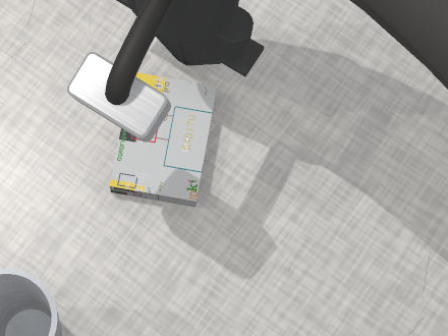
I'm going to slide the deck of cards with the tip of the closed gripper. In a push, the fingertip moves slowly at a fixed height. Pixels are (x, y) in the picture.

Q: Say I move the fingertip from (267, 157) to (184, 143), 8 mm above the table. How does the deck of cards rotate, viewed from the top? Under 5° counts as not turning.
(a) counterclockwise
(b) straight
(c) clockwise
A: b
